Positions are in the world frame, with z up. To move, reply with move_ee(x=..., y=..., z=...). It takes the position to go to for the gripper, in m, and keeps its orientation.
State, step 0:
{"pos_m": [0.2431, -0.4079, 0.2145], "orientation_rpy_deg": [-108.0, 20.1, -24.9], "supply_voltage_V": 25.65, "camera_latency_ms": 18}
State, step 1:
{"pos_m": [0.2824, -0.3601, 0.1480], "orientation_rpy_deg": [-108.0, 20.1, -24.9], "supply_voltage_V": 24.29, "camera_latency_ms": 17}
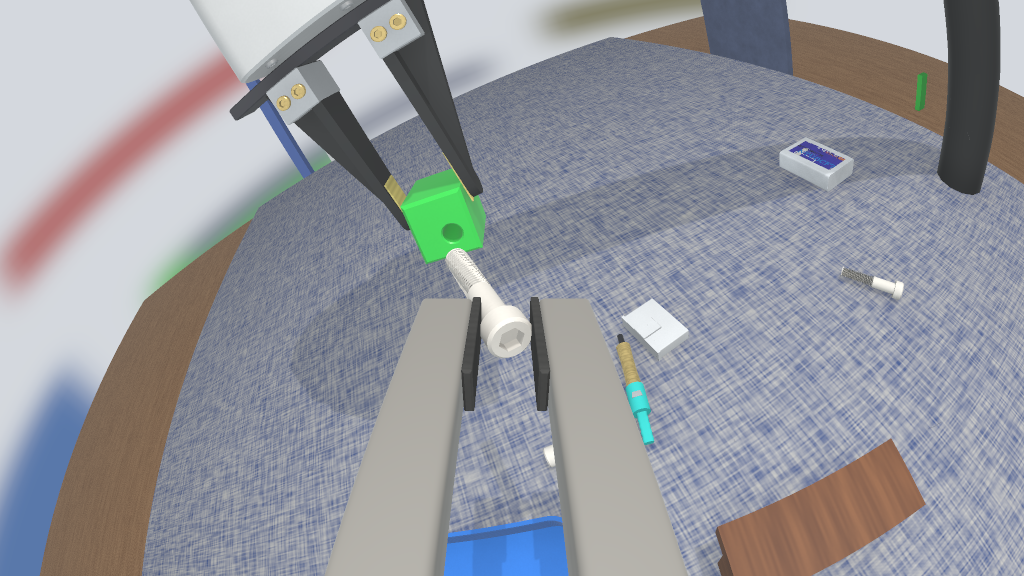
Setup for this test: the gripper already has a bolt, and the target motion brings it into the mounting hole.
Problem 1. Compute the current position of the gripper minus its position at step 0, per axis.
[0.0393, 0.0478, -0.0665]
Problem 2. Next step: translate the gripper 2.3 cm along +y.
move_ee(x=0.2824, y=-0.3371, z=0.1480)
